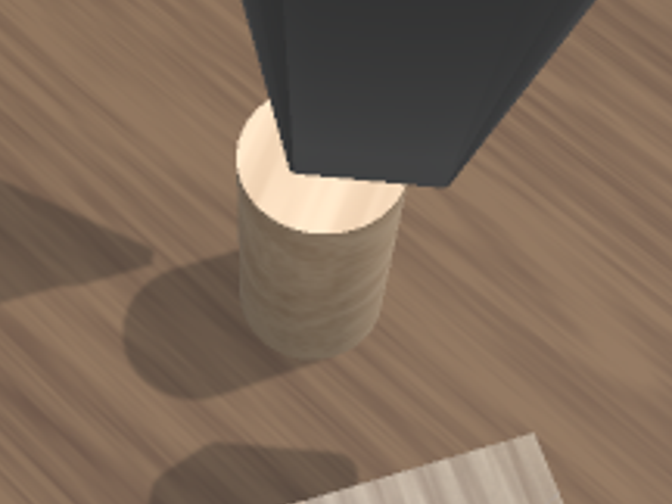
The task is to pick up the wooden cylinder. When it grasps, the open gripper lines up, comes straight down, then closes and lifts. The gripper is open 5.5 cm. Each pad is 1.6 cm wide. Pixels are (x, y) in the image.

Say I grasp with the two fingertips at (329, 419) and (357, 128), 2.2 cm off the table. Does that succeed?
Yes.
